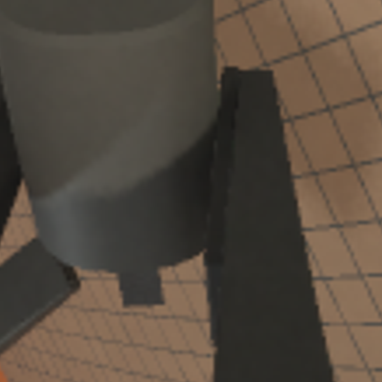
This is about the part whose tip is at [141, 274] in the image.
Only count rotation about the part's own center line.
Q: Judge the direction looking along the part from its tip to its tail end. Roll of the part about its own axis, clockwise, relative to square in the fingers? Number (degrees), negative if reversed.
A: 9

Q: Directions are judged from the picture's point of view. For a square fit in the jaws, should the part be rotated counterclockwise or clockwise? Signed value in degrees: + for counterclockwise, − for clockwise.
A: -9

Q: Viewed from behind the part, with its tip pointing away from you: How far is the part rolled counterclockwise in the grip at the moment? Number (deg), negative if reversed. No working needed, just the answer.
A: 9

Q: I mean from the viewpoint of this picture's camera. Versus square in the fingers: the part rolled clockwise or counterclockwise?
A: Counterclockwise
